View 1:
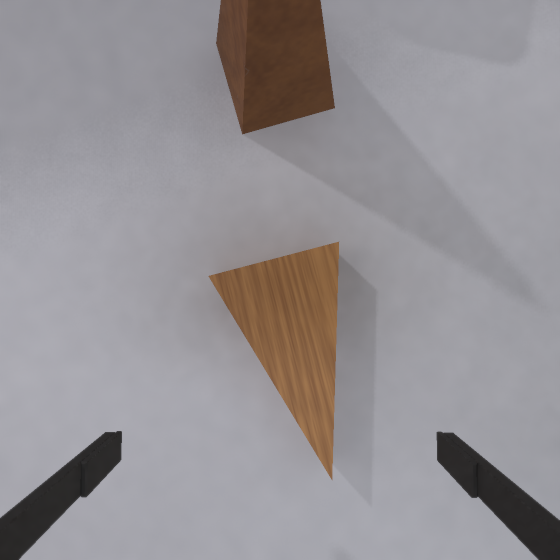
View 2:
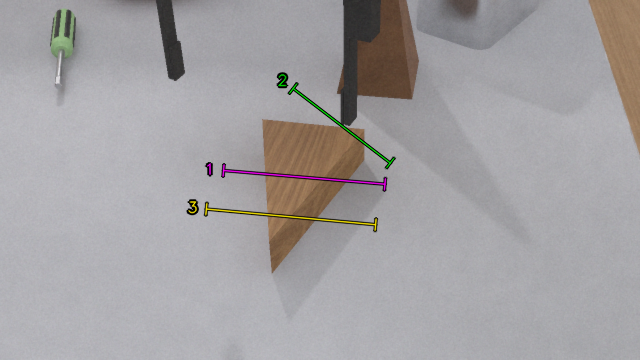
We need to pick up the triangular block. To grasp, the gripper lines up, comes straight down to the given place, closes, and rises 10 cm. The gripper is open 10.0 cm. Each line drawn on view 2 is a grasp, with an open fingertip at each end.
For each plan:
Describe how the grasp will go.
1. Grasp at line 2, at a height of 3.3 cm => The fingers miss it, and close on air.
